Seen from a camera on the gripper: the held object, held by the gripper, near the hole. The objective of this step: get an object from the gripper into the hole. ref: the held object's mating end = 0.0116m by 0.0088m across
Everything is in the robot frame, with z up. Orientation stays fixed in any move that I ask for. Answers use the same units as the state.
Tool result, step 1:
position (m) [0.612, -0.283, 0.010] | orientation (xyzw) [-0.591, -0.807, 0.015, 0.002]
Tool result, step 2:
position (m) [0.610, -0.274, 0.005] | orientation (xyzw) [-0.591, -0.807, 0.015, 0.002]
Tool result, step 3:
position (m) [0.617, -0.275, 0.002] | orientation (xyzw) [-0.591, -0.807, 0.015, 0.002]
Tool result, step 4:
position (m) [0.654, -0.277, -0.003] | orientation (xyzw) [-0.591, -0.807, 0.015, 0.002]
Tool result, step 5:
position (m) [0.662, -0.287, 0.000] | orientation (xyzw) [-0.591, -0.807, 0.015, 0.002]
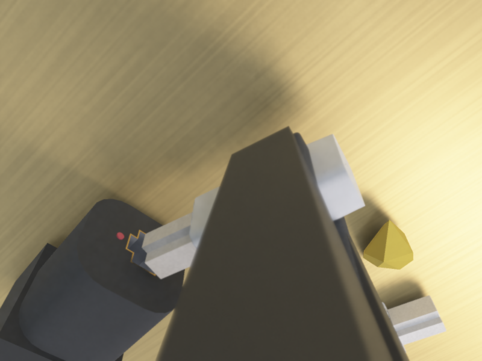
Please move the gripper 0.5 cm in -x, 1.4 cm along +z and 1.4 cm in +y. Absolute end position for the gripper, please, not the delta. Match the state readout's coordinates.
[0.657, -0.273, 0.014]
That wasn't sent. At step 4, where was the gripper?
[0.654, -0.277, -0.003]
